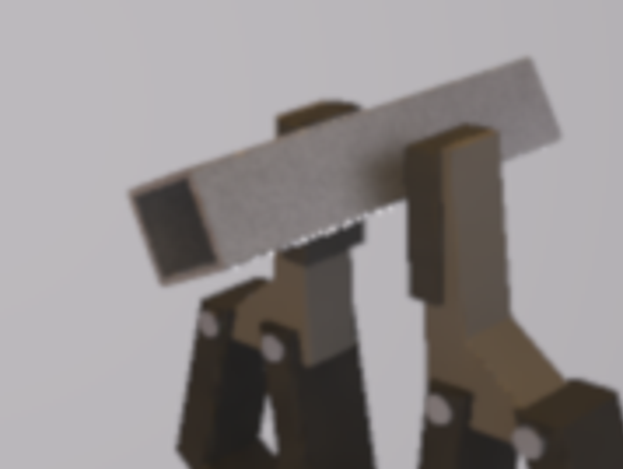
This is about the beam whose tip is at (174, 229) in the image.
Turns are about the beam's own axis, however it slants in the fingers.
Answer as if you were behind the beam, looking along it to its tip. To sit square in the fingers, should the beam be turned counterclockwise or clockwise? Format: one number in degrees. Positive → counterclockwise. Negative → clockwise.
25

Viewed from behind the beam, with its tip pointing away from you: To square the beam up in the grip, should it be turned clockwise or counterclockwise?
counterclockwise

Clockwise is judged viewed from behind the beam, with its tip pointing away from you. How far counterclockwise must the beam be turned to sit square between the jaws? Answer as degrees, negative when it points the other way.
25
